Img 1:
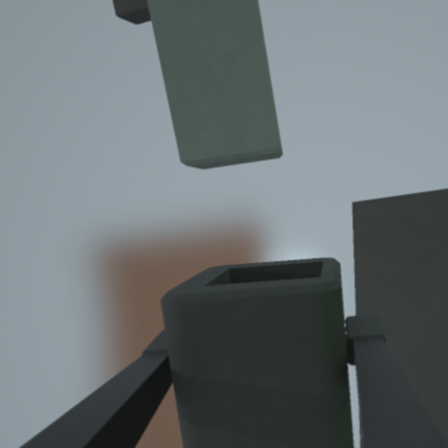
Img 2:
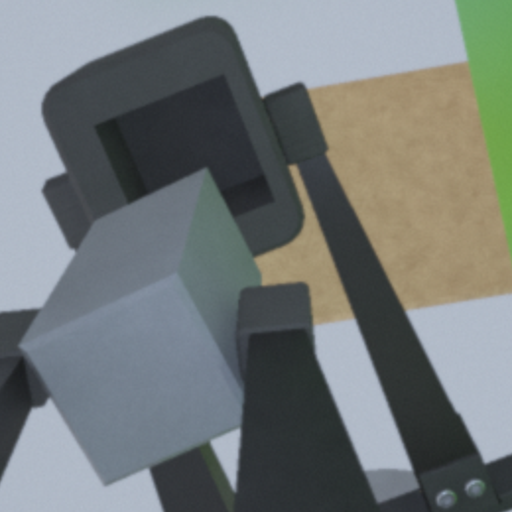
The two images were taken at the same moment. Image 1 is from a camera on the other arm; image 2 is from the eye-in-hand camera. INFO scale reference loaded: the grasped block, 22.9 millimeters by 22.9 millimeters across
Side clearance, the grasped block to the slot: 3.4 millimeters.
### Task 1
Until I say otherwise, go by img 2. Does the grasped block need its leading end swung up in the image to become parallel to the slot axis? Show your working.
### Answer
Leading end at (180, 246)
50 mm back along its center line: (146, 361)
If it were straight, that would be at (164, 345)
The difference has a component of 15.3 px down in the image
At about 6.87 px/mm, that's 15.3 / 6.87 = 2.2 mm
Its rear end leans asin(2.2 / 50) = 3° that way, so its leading end points up in the image
Answer: No
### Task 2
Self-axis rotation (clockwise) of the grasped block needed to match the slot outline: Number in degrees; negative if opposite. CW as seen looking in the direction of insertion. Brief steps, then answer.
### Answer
Across its leading end, its midline runs from (130, 269) to (230, 222)
Matched to the slot, that would run from (128, 265) to (232, 226)
So it's rolled about 5° counterclockwise
Answer: +5
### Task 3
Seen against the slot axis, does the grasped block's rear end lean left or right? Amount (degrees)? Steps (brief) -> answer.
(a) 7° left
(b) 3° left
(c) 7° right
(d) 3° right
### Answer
Leading end at (180, 246)
50 mm back along its center line: (146, 361)
If it were straight, that would be at (164, 345)
The difference has a component of 19.4 px left
At about 7.38 px/mm, that's 19.4 / 7.38 = 2.6 mm
Its rear end leans asin(2.6 / 50) = 3° that way, so its leading end points right
Answer: b
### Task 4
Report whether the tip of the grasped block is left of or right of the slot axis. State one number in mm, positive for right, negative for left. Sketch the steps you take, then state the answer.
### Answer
Leading end at (180, 246), slot at (185, 164)
Gap along the axis ≈ 29.9 mm
Pushed straight in, it lands at (185, 209)
Its miss has a component of 1.3 px left
Scale that way ≈ 4.67 px/mm
Offset = 1.3 / 4.67 = 0.3 mm
Answer: -0.3
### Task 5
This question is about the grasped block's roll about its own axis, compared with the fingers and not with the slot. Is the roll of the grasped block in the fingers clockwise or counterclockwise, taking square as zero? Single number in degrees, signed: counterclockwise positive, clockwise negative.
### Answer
+20
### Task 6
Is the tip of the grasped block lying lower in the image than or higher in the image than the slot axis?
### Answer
Lower
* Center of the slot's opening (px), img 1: (269, 272)
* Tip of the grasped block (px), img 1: (237, 161)
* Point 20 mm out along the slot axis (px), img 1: (262, 200)
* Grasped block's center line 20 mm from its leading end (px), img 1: (221, 76)
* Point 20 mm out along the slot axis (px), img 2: (182, 183)
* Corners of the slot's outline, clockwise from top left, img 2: (93, 125), (224, 73), (275, 201), (149, 251)
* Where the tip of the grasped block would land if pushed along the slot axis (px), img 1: (250, 278)
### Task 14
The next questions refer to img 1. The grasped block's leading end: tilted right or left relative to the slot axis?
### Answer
Right
